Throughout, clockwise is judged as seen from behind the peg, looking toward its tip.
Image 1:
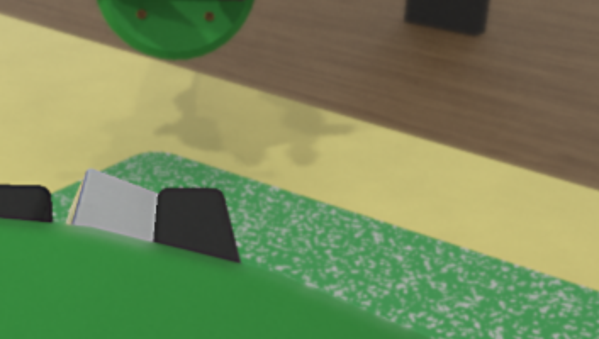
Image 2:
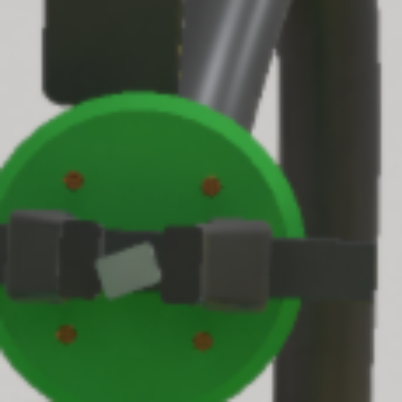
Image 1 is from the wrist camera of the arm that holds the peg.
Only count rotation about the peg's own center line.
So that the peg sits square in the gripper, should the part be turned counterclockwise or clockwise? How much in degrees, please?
22° counterclockwise
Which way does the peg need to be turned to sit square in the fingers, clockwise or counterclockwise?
counterclockwise
